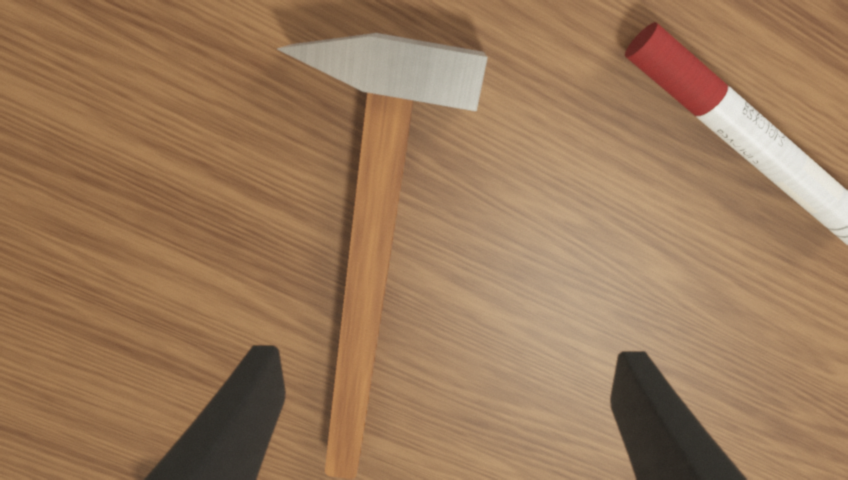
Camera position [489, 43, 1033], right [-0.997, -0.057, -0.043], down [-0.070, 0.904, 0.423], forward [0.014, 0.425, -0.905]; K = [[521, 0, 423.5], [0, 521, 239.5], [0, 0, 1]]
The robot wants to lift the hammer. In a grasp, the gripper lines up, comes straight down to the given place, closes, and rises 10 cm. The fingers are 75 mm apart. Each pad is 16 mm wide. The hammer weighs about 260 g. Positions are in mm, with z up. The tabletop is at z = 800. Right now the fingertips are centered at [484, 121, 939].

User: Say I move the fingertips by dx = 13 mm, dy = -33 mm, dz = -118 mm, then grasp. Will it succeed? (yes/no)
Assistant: no

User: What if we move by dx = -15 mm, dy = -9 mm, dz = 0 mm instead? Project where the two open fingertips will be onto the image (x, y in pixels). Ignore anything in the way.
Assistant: [346, 344] and [690, 349]

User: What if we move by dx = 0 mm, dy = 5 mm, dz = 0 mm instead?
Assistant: [283, 386] and [609, 393]

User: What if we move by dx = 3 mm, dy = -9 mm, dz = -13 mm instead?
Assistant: [283, 308] and [592, 312]
